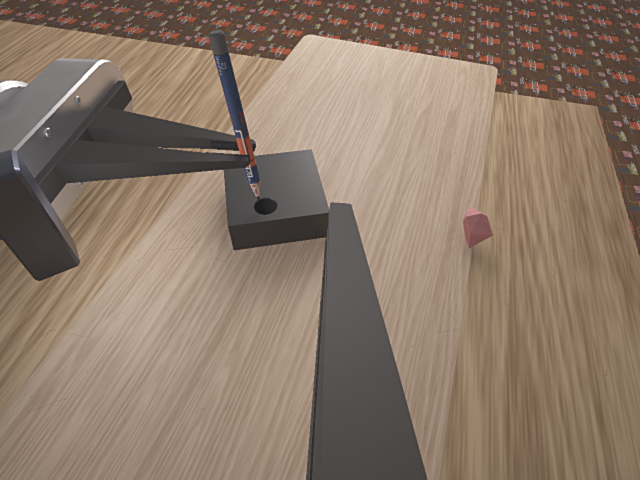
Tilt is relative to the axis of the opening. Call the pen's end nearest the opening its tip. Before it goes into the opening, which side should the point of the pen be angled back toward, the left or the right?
It should be angled back toward the left.
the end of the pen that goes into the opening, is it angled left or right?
right
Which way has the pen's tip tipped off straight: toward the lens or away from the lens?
Toward the lens, by 11°.
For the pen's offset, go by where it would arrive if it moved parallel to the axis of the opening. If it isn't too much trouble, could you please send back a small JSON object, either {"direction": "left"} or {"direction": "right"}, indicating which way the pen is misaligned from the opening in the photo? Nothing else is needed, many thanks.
{"direction": "left"}
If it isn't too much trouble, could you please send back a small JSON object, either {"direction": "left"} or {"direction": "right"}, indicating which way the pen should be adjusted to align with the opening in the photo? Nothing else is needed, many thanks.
{"direction": "right"}
